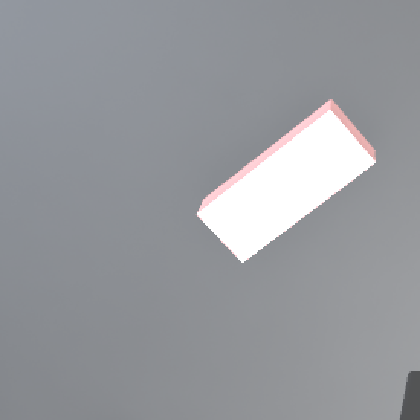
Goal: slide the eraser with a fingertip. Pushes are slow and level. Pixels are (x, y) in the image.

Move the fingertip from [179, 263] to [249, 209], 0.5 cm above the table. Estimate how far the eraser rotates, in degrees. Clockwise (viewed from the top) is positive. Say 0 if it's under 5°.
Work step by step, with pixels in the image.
In the image, it goes mostly right.
The center of mass is at [286, 181].
The push's line passes through the center of mass.
Pushing right, through the center of mass, slides it with almost no turn.
Answer: 0
